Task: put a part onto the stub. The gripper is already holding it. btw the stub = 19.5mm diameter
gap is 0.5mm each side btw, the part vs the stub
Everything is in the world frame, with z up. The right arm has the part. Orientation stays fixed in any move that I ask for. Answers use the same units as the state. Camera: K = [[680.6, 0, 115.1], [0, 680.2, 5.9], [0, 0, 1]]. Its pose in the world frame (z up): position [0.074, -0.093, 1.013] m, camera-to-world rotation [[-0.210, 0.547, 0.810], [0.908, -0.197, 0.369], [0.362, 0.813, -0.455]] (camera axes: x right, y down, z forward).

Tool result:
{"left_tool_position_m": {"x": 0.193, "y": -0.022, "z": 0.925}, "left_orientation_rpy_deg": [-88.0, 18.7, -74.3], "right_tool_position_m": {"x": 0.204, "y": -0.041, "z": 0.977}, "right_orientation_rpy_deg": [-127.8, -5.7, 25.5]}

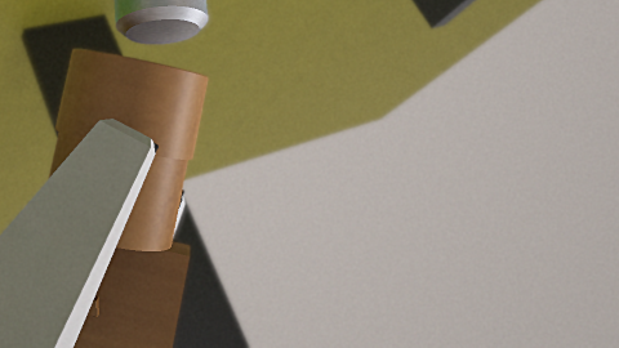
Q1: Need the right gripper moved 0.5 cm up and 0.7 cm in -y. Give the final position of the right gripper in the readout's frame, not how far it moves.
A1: {"x": 0.204, "y": -0.048, "z": 0.982}
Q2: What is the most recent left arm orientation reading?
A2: [-88.0, 18.7, -74.3]
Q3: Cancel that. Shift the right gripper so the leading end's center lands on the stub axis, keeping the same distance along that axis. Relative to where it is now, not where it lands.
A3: {"x": -0.004, "y": 0.004, "z": 0.002}
